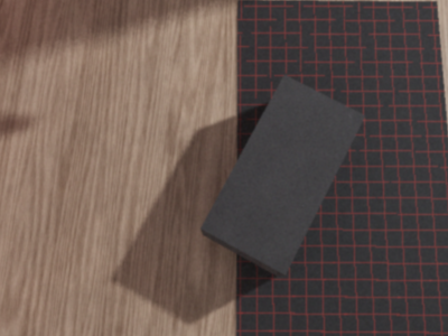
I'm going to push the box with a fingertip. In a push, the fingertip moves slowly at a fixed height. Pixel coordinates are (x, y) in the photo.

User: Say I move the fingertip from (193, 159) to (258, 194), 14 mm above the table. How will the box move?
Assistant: It slides, and turns counterclockwise by about 5° (seen from above).
